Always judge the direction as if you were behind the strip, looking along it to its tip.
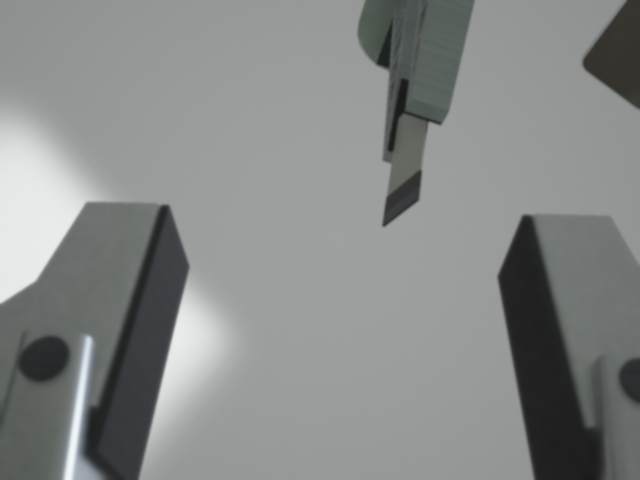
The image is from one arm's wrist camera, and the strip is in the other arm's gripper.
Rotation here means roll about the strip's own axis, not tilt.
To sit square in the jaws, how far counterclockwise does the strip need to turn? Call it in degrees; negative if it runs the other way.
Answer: -18.0
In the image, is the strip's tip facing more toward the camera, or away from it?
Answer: toward
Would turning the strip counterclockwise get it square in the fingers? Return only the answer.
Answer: no
